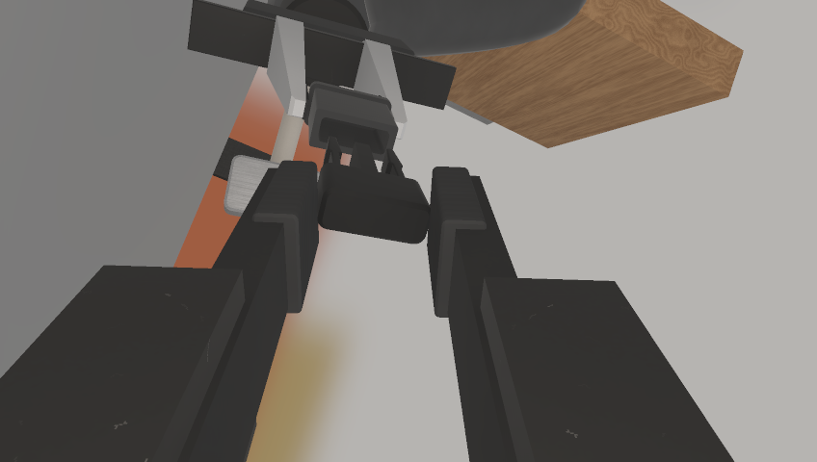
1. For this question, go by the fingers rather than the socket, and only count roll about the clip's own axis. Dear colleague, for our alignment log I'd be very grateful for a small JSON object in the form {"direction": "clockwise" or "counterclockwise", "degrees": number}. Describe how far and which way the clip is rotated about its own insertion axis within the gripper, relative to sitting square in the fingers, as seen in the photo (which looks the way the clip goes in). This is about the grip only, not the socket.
{"direction": "clockwise", "degrees": 13}
